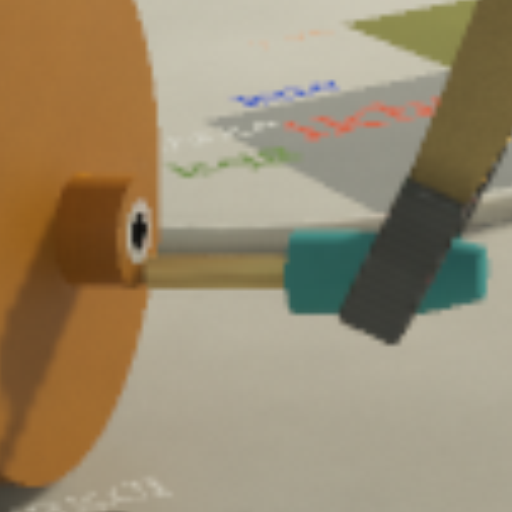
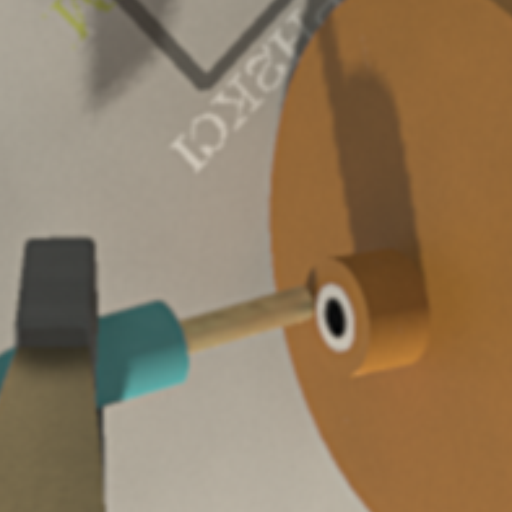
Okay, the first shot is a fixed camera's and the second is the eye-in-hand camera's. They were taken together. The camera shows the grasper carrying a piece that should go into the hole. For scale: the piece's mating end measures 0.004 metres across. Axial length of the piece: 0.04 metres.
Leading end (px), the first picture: (144, 272)
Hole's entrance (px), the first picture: (138, 231)
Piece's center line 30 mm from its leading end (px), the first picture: (397, 273)
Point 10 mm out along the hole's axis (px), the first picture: (218, 234)
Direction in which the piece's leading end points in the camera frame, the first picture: [-0.90, -0.05, 0.43]
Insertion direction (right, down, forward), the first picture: [-0.85, -0.09, 0.51]
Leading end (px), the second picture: (308, 300)
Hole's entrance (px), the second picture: (335, 317)
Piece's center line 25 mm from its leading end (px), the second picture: (111, 358)
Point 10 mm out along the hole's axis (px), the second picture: (257, 332)
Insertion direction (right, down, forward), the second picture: [0.89, -0.15, 0.43]
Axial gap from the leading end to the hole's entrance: 0.3 mm
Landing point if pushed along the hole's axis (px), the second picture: (311, 300)
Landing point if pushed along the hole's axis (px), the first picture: (142, 272)
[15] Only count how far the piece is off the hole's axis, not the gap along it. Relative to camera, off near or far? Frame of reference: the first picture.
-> Far
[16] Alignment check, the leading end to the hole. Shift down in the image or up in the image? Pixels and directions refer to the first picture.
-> Up
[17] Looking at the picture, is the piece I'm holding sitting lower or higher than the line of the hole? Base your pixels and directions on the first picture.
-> lower
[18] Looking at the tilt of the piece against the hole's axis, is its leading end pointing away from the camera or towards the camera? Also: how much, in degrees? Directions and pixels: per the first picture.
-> Towards, 6°
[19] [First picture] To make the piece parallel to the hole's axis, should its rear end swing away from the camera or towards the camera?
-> Towards
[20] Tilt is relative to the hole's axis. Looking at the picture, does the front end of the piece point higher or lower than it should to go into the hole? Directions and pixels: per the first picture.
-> lower
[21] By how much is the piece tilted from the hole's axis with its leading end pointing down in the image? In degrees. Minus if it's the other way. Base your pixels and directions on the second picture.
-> -5
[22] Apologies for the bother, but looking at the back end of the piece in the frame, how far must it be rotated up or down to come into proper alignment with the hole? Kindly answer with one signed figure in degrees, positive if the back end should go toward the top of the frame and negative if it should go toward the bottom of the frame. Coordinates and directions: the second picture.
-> +5°
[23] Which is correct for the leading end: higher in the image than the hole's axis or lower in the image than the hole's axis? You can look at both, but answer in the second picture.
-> Higher
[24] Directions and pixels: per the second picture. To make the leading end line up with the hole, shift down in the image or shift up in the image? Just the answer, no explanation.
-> Down
